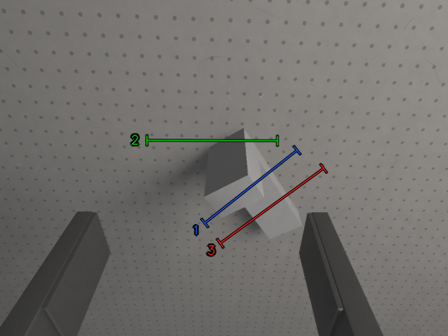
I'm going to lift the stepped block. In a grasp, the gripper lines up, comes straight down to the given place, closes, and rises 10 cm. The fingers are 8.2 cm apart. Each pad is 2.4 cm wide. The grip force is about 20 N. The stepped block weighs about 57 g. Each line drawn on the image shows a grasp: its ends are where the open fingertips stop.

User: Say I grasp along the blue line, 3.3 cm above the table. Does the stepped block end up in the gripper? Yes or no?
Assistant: Yes
